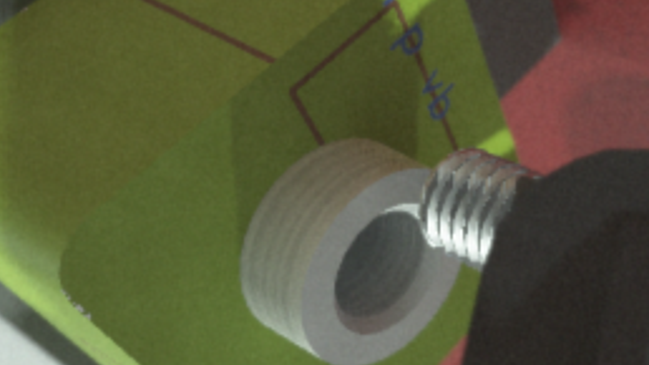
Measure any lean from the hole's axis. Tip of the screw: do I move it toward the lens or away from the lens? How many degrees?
Toward the lens, 7.9°
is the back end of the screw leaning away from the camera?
no
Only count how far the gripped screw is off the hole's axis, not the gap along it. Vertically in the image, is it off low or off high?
High
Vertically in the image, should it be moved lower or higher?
Lower
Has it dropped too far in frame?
No
